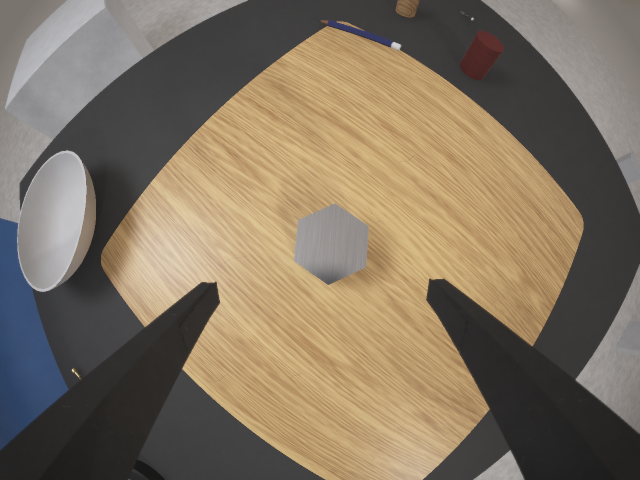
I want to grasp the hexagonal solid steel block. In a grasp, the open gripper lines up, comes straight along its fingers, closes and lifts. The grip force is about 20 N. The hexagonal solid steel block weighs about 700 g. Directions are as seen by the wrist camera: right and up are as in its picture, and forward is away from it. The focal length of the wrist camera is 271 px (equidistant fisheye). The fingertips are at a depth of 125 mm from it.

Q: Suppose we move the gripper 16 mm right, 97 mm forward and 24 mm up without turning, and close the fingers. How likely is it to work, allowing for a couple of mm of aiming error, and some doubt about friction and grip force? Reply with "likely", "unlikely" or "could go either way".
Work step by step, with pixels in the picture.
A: Open fingertips: [278, 242] and [401, 240]
Their height above the table: 11 mm
Way in: clear.
The fingers overlap it by 33 mm from their tips.
Width at the pads: 52 mm
Once gripped, the pads press on it head-on.
Weight: about 700 g
Center of mass: [331, 246]
The pads can hold that.
Answer: likely

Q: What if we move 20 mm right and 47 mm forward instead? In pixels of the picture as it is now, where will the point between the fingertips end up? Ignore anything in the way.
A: [353, 279]

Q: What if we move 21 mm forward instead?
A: [322, 285]

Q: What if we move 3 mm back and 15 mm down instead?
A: [323, 324]

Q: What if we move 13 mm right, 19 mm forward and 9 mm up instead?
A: [346, 269]

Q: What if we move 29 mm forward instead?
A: [322, 283]

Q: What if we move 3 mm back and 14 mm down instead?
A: [323, 323]

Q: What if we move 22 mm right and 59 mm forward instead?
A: [354, 276]

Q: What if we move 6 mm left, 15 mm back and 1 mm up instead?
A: [307, 298]
